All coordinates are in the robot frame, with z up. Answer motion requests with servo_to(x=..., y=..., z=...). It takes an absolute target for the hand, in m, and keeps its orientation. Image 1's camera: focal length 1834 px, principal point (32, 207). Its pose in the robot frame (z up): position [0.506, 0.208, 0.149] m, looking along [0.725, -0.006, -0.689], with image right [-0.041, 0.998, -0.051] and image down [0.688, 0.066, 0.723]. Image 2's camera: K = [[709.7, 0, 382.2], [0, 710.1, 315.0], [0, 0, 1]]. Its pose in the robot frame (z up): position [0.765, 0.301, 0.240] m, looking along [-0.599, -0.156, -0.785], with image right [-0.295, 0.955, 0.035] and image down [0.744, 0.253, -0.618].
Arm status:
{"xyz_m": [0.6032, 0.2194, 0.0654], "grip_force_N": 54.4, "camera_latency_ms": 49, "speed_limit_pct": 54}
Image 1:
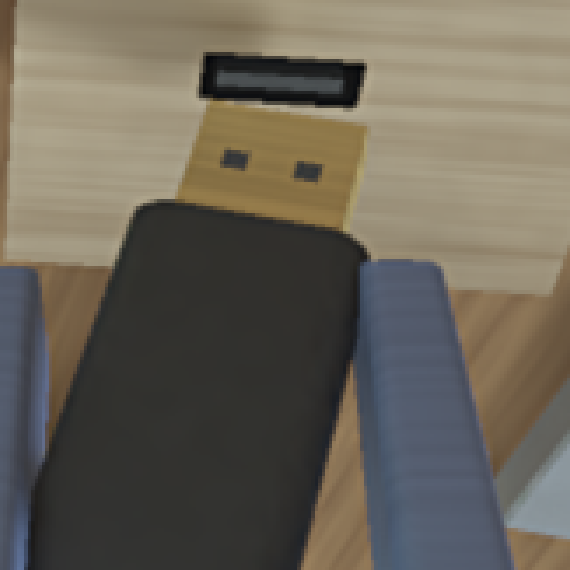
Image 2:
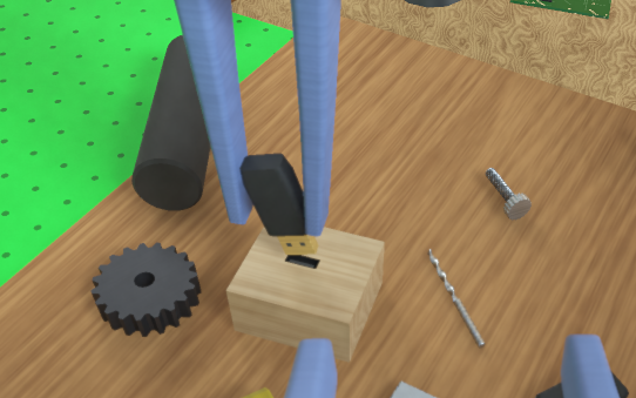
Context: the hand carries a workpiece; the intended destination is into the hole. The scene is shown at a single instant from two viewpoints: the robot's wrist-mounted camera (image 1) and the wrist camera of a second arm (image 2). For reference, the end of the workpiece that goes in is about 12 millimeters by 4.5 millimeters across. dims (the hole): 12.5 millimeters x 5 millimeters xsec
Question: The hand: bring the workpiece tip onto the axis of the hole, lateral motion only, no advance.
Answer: servo_to(x=0.6032, y=0.2192, z=0.0654)
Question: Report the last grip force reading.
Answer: 54.4 N
